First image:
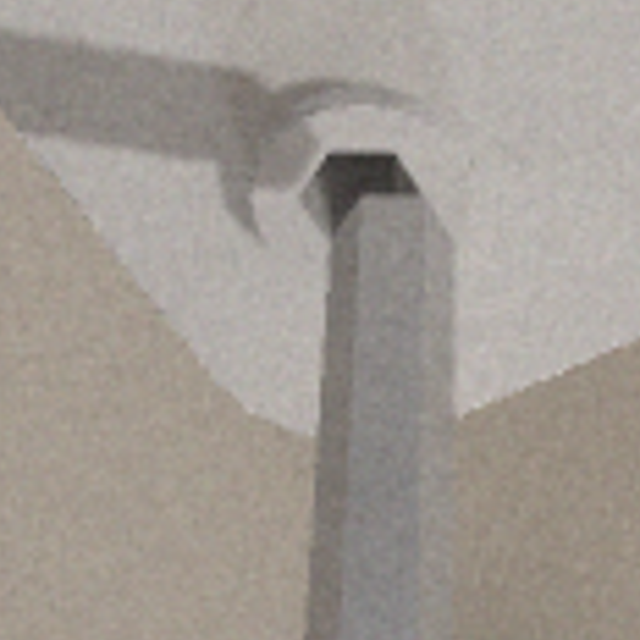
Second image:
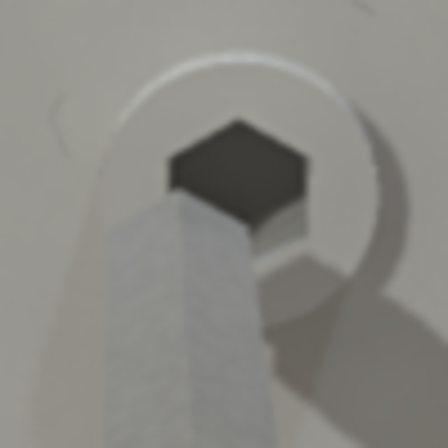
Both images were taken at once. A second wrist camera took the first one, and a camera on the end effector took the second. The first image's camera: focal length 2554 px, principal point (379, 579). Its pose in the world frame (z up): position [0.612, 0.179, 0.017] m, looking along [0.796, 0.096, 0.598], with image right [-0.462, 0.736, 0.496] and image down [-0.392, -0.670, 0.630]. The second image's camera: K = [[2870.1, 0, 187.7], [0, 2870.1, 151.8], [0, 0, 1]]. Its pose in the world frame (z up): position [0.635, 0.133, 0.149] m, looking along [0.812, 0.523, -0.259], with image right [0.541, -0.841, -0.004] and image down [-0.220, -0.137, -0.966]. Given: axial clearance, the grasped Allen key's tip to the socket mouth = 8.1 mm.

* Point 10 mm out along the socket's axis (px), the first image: (361, 285)
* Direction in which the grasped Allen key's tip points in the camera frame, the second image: [-0.02, -0.26, 0.97]
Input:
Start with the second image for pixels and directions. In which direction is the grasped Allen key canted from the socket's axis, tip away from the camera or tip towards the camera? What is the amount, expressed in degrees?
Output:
Away, 0.1°
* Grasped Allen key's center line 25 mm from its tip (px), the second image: (187, 431)
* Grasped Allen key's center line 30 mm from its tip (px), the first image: (382, 546)
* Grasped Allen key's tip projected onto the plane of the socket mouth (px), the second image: (181, 219)
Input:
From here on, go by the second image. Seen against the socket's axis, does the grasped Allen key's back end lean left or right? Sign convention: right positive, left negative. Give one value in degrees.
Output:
1.7
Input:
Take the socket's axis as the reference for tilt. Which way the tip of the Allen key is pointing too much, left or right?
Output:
It points too much to the left.
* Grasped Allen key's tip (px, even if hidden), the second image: (178, 263)
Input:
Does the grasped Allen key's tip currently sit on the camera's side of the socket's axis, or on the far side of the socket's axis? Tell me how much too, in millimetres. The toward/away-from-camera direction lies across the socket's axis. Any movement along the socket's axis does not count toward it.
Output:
Far side, 1 mm
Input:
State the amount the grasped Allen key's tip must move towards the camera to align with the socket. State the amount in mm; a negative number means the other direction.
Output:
1
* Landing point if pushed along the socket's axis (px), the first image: (392, 166)
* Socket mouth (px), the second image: (239, 197)
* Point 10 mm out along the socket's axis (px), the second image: (240, 250)
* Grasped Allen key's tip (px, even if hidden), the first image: (393, 236)
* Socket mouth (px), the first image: (361, 199)
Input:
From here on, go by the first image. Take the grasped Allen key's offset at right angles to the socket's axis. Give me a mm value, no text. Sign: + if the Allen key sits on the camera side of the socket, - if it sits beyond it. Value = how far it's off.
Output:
3
